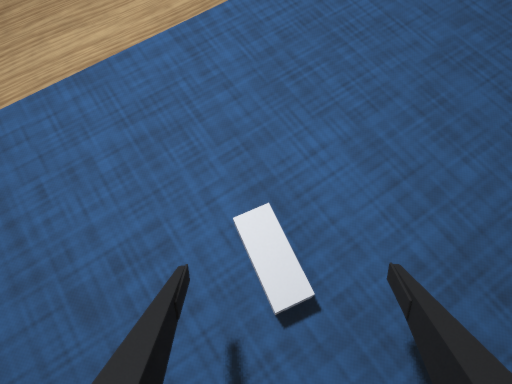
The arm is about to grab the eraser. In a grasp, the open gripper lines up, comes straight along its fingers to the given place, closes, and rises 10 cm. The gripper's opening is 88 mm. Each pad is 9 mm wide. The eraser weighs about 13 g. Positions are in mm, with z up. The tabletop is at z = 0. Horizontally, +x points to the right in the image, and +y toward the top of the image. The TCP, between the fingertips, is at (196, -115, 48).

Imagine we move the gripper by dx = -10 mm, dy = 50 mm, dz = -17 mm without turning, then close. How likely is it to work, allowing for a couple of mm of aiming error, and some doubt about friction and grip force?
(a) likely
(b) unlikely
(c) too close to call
b

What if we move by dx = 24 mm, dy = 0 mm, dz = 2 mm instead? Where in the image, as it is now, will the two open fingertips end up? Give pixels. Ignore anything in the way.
(241, 271) and (443, 269)

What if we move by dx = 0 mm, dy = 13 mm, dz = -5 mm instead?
(193, 246) and (379, 244)

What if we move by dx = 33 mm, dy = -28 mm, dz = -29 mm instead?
(263, 341) and (446, 341)

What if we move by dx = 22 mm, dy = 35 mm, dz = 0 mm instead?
(240, 199) and (423, 197)

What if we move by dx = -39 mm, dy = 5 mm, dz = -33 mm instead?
(130, 275) and (294, 274)

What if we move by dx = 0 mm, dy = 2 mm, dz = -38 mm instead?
(203, 282) and (365, 281)

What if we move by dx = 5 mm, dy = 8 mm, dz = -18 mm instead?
(207, 262) and (384, 261)

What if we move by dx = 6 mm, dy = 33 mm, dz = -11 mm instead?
(209, 211) and (381, 209)
